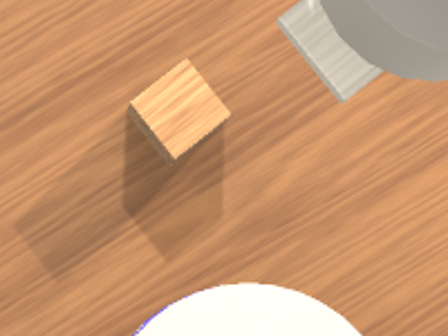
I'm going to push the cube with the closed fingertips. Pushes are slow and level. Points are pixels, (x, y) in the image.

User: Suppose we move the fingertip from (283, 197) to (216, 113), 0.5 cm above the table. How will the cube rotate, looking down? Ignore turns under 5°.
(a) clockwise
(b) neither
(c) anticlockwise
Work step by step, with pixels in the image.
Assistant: In the image, it goes mostly up.
The center of mass is at (178, 113).
The push's line passes right of the center of mass.
Pushing up, right of the center of mass, turns it counterclockwise.
Answer: c
